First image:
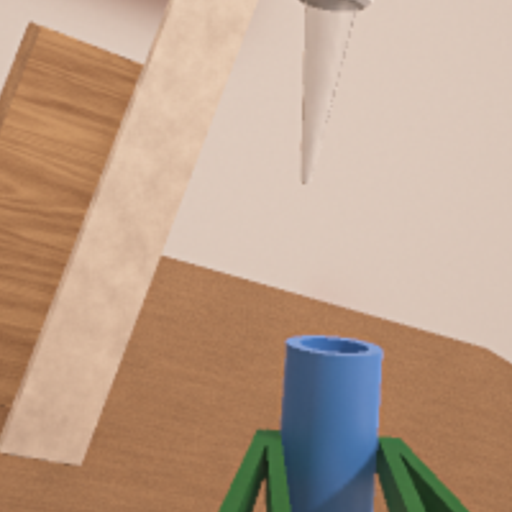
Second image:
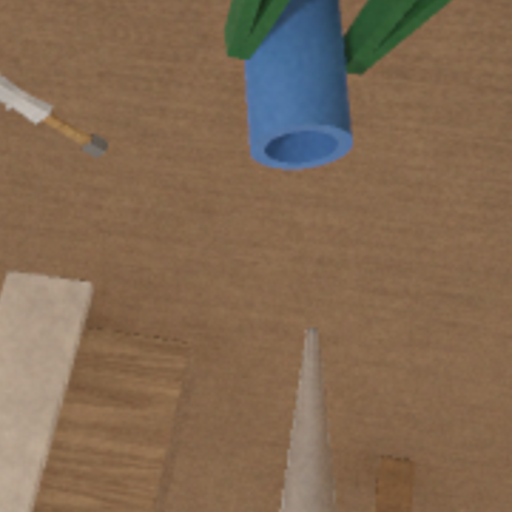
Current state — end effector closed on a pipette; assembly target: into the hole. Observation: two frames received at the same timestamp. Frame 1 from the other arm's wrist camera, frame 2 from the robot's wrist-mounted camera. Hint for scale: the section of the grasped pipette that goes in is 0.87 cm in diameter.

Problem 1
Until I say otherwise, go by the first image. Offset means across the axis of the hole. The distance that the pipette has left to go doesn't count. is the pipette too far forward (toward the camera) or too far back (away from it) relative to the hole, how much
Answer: too far back, 10.0 mm
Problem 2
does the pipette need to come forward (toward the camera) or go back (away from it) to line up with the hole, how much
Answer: forward, 10.0 mm
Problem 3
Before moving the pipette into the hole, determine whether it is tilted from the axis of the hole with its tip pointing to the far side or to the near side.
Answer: Near side
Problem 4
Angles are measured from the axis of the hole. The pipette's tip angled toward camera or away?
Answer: toward
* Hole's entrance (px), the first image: (334, 345)
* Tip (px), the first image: (305, 184)
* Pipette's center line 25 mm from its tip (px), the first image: (327, 33)
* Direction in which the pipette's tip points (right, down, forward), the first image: [-0.15, 0.97, -0.17]
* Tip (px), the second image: (312, 329)
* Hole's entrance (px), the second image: (301, 147)
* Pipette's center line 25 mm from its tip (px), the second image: (308, 507)
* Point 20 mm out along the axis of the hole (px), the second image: (312, 285)
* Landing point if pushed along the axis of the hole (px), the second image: (300, 181)
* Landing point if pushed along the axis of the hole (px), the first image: (295, 329)
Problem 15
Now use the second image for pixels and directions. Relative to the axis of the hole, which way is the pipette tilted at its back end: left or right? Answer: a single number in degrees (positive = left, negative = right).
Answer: +6
